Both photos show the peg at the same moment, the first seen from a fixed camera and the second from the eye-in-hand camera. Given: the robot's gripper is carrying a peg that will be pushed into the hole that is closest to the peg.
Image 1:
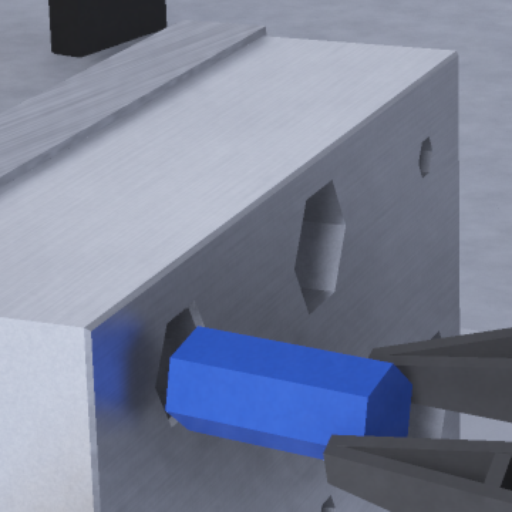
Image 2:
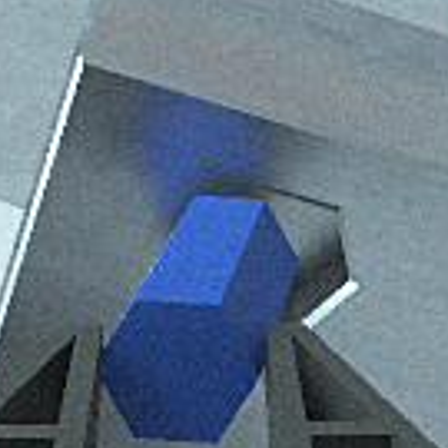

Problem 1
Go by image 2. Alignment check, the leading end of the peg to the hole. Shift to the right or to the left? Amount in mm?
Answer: Right, 5 mm

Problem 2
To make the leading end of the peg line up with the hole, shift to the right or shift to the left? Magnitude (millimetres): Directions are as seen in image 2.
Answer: Right, 5 mm

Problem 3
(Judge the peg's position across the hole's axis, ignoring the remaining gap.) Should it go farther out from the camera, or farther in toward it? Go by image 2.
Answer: Farther out from the camera, 2 mm.

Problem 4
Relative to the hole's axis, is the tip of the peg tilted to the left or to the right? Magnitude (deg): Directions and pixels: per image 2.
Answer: Right, 8 degrees

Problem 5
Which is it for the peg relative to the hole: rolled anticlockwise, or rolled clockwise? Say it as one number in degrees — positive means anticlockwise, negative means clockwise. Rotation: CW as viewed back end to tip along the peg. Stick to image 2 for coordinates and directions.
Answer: +17

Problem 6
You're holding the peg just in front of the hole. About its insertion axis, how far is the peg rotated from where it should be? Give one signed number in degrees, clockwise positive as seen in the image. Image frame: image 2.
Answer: -17°

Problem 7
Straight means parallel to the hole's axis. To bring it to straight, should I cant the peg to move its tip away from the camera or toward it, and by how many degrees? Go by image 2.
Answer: Tip toward the camera, 3°

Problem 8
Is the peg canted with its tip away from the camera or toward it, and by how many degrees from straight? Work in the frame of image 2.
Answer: Tip away from the camera, 3°
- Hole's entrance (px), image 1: [183, 363]
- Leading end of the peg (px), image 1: [193, 378]
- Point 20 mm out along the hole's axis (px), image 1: [324, 382]
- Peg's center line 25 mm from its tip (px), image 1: [362, 412]
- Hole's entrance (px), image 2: [279, 262]
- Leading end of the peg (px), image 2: [229, 255]
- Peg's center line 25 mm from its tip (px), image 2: [183, 355]
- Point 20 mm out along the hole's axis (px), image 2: [282, 347]
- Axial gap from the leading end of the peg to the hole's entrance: 4 mm
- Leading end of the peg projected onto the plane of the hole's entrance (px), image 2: [230, 240]
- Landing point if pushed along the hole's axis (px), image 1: [165, 374]

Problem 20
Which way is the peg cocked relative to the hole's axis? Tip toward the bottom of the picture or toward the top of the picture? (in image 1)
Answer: Up

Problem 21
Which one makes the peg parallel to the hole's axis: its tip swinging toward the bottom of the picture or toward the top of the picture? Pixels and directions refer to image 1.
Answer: Down

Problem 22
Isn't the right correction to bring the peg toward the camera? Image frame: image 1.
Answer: No
